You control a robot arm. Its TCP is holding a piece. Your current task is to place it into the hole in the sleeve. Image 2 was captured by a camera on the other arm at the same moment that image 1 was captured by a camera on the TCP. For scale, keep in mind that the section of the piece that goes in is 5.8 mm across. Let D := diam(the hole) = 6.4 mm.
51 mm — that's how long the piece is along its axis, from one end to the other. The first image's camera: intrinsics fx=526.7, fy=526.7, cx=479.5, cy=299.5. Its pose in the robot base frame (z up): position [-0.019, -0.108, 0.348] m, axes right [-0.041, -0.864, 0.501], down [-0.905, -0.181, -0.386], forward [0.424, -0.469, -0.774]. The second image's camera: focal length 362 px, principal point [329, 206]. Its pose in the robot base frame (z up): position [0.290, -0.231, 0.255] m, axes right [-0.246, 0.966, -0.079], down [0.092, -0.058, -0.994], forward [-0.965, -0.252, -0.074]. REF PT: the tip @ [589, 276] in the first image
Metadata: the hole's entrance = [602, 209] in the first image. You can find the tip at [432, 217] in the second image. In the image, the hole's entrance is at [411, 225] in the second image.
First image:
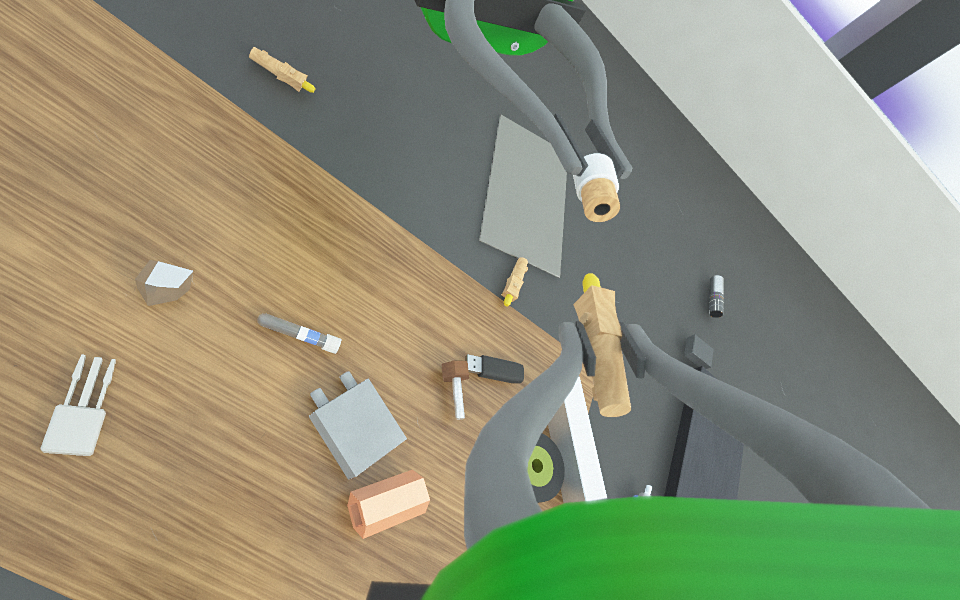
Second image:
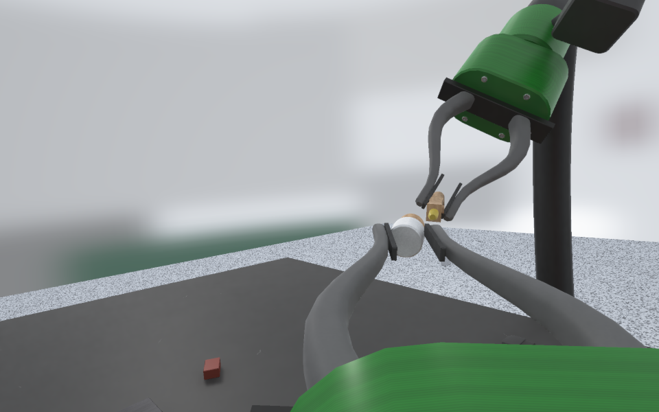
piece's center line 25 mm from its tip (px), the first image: [601, 336]
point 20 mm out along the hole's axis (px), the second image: [415, 215]
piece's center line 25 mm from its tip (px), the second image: [435, 206]
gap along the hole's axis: 32.6 mm
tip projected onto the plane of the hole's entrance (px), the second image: [427, 235]
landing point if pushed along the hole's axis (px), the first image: [577, 210]

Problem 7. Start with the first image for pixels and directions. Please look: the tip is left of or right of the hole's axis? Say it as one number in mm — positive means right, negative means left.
-9.4

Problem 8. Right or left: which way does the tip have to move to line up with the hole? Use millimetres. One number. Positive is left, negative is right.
-9.4
